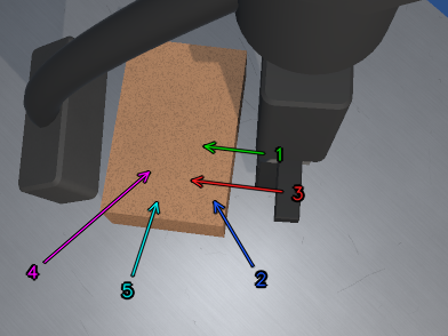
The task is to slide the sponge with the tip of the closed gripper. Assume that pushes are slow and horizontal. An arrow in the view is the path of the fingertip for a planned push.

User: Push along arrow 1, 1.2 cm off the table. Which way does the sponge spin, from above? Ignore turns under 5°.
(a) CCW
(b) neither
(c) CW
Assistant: b
